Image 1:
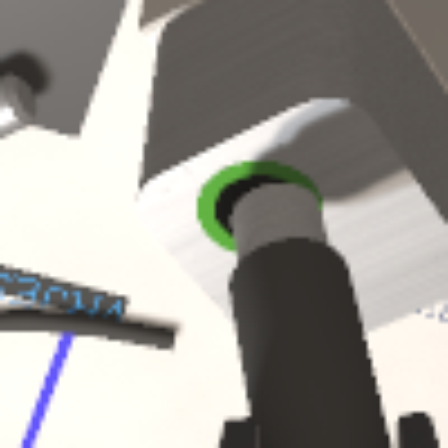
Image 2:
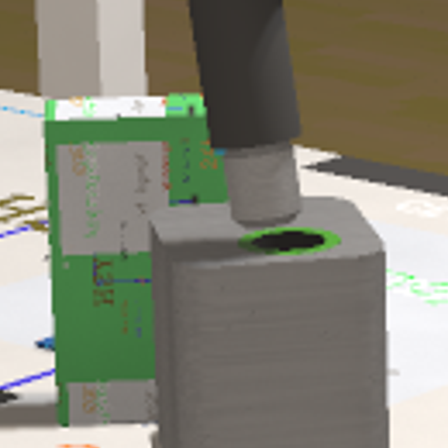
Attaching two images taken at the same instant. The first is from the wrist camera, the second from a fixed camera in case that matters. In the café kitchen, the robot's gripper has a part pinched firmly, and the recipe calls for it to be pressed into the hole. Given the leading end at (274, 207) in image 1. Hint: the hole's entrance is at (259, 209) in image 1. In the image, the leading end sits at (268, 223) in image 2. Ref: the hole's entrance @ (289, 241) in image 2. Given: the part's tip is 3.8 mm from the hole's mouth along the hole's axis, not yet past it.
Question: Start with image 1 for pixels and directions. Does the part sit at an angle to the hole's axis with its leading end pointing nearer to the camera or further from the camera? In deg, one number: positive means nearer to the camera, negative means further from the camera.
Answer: 2
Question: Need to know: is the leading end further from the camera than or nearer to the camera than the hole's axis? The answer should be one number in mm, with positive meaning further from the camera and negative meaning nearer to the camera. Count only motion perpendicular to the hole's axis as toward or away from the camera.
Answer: -3.7
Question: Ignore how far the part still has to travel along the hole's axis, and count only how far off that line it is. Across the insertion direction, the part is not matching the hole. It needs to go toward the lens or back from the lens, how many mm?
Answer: Back from the lens, 3.7 mm.
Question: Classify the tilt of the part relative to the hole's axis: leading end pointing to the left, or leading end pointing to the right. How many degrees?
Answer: Left, 8°
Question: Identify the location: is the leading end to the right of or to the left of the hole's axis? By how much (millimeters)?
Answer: Right, 1.9 mm
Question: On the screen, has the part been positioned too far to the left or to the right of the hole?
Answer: It has been positioned too far to the right.
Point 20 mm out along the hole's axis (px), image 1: (257, 312)
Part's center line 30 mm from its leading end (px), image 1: (308, 377)
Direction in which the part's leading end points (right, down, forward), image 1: [-0.16, -0.79, 0.59]
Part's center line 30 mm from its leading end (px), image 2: (241, 45)
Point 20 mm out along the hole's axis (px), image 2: (285, 124)
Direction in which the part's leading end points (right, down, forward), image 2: [0.14, 0.98, 0.17]
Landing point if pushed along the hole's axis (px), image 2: (269, 245)
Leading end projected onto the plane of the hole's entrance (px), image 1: (274, 189)
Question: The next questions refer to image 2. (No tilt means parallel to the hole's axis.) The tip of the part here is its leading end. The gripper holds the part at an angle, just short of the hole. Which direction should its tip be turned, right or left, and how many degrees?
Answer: Left, 7 degrees
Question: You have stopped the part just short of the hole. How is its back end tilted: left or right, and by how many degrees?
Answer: Left, 7°
